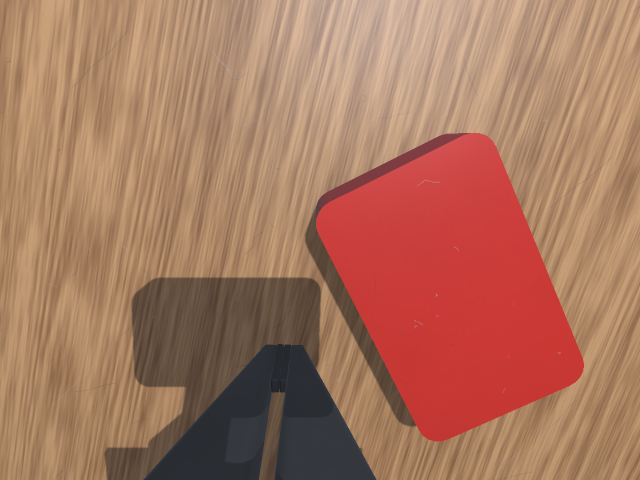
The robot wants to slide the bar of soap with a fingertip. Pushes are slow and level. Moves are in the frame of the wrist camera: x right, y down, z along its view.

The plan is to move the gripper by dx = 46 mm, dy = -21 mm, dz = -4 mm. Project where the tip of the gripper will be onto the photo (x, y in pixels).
(412, 294)

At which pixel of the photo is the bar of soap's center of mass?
(443, 285)

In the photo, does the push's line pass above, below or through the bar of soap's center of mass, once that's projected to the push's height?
Through it

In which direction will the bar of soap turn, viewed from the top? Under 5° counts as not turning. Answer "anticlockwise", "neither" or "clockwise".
neither

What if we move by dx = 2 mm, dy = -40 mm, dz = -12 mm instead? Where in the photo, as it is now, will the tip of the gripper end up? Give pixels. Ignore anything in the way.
(286, 238)

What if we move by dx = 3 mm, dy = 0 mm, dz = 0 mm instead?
(293, 349)
